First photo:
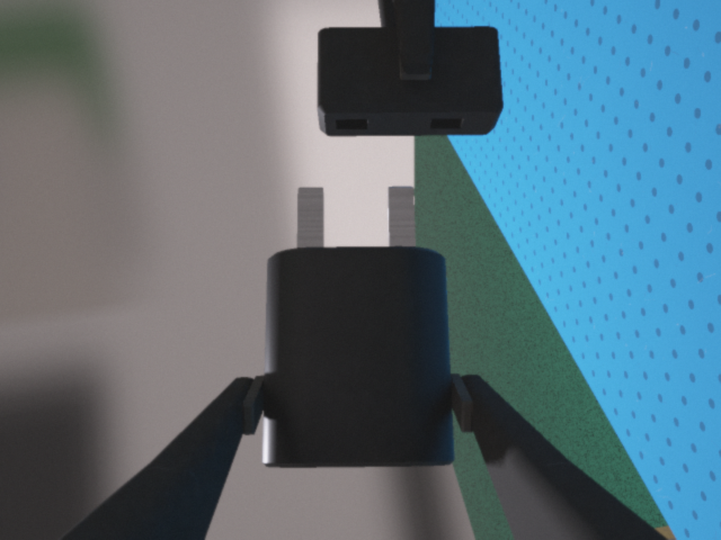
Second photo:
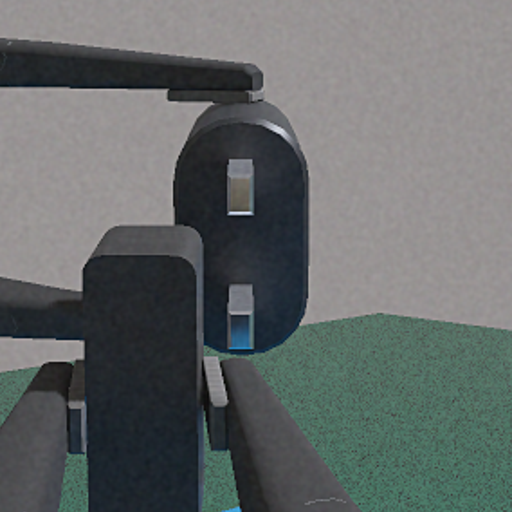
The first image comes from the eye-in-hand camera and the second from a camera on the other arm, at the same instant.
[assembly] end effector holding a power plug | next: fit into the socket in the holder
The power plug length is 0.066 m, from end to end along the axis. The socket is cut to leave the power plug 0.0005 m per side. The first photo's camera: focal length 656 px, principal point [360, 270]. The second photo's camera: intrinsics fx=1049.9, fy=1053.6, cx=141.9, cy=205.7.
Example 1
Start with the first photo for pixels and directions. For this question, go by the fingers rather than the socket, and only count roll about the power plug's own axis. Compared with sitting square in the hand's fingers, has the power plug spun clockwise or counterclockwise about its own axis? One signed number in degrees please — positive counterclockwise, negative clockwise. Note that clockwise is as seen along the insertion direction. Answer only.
0

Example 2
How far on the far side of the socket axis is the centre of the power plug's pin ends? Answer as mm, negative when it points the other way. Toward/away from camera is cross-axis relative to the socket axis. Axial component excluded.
13

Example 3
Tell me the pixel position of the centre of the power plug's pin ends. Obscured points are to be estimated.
[355, 189]

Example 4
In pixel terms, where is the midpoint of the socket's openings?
[399, 124]

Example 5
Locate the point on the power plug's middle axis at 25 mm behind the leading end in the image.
[356, 287]

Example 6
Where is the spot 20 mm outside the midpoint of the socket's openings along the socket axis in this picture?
[401, 205]

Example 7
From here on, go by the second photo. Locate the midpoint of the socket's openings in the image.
[152, 346]

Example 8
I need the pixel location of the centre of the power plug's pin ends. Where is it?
[240, 263]

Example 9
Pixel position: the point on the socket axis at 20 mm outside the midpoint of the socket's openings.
[162, 309]

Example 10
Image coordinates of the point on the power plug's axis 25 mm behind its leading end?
[241, 231]

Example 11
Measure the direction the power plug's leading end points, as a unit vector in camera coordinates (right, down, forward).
[-0.10, 0.18, -0.98]

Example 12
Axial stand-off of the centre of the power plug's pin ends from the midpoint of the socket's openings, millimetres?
11 mm

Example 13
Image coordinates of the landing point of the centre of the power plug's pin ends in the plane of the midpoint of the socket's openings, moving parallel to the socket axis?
[240, 280]

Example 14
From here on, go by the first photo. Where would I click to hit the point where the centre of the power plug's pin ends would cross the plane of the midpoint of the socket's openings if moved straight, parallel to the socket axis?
[355, 148]

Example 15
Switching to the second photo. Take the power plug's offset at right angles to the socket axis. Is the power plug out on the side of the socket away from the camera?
No

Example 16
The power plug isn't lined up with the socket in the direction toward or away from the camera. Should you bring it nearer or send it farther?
Farther
